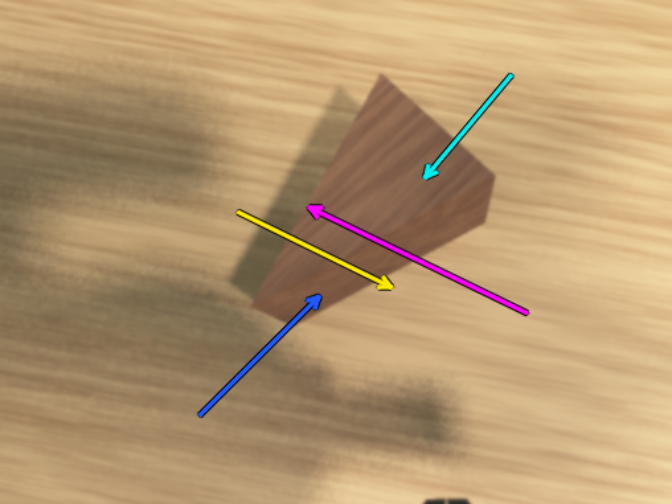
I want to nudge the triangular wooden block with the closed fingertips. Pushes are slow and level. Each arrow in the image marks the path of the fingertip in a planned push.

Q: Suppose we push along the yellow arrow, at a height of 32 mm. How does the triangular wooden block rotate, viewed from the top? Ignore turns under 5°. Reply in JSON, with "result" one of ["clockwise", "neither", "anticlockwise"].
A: {"result": "anticlockwise"}
